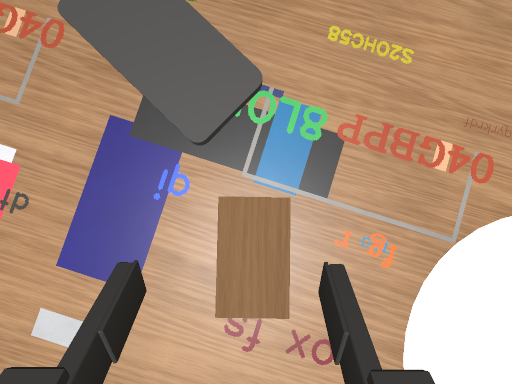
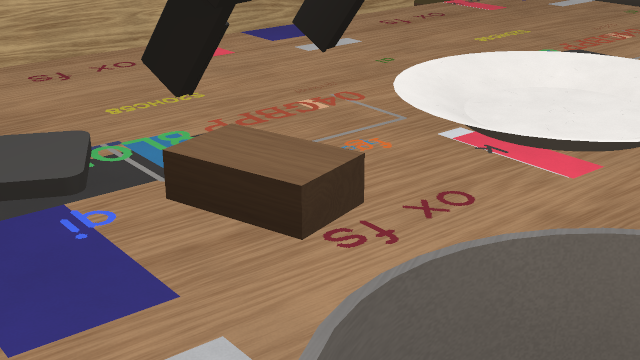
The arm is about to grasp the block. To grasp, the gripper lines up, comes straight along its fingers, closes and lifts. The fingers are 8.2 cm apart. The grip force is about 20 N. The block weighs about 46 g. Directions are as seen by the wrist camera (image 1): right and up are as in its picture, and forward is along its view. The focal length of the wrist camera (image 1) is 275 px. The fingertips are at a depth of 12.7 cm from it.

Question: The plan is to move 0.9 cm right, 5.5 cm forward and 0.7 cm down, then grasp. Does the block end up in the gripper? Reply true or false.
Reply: true

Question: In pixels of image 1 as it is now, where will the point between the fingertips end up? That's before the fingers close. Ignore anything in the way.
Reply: (252, 261)

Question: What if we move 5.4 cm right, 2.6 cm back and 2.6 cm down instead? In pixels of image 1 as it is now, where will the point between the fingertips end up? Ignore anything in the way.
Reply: (373, 367)

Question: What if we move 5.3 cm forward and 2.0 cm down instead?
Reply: (239, 282)

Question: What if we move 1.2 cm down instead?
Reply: (231, 302)

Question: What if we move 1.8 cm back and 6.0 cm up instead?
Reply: (228, 137)

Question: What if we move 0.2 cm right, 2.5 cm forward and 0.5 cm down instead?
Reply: (240, 271)

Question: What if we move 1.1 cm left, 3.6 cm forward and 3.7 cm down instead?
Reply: (218, 321)
